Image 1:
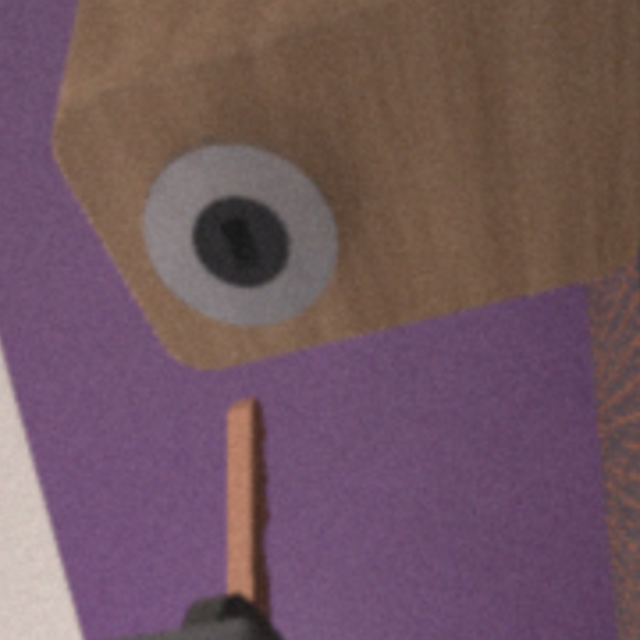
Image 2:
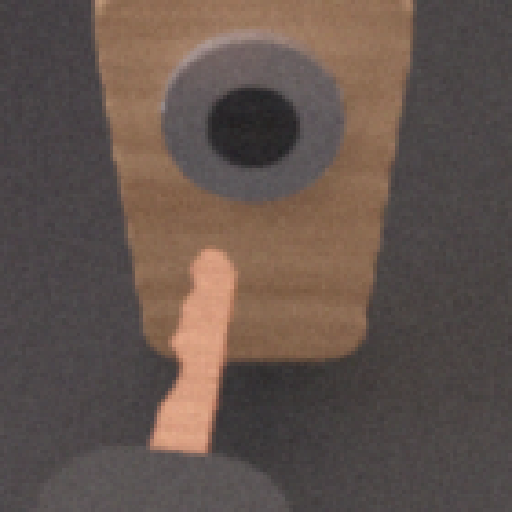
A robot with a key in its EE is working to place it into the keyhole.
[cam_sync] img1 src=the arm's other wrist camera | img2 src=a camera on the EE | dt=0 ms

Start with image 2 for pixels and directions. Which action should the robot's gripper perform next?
Swing the key's back end 7.0 degrees right, pivoting on its tip. Move the key 5 mm right. Then push it straight in.
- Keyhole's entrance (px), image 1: [241, 244]
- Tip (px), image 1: [248, 404]
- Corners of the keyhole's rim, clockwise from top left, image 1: [218, 222], [243, 215], [263, 264], [239, 271]
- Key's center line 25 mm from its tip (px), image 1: [250, 592]
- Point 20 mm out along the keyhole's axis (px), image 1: [233, 364]
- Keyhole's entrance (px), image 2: [253, 129]
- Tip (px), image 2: [213, 258]
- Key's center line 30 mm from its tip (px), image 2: [175, 471]
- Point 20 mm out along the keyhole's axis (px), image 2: [252, 248]
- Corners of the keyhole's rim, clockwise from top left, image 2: [226, 117], [279, 117], [278, 140], [227, 140]
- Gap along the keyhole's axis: 22 mm
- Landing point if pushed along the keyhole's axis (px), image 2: [216, 129]
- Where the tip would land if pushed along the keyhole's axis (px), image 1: [256, 277]

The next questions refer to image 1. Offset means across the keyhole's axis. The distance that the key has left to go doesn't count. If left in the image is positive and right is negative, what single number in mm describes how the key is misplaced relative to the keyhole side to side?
-2 mm

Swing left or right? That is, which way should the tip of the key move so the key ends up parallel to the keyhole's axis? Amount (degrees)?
Right, 3.4 degrees
